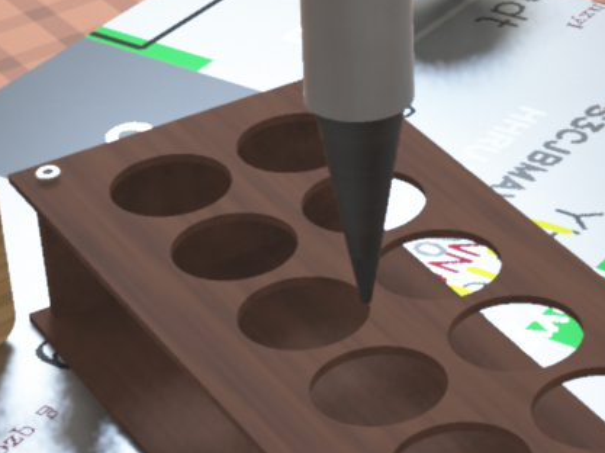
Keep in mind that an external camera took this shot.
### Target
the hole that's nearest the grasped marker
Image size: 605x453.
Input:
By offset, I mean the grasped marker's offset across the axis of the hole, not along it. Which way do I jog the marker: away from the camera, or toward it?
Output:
toward
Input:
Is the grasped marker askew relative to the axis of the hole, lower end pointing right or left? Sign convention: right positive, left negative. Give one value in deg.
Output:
-3
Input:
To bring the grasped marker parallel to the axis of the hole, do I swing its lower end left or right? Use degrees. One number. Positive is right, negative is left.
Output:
3
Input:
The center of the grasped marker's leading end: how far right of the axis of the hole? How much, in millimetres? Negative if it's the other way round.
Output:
-0.8
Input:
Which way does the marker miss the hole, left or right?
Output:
left
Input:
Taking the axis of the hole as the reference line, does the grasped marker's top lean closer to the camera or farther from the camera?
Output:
Farther
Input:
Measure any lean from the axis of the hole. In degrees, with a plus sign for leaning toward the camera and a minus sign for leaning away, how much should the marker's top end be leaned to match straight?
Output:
+2°
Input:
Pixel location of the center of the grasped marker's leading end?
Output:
(366, 300)
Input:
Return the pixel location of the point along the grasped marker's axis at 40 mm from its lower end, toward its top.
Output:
(358, 60)
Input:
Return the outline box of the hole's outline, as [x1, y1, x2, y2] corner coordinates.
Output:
[309, 345, 447, 426]
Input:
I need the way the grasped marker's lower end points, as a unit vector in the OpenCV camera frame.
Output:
[0.02, 0.91, 0.40]
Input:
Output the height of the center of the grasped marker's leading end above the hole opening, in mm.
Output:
14.6 mm
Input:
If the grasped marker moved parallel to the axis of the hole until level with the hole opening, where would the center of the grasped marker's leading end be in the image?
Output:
(373, 381)
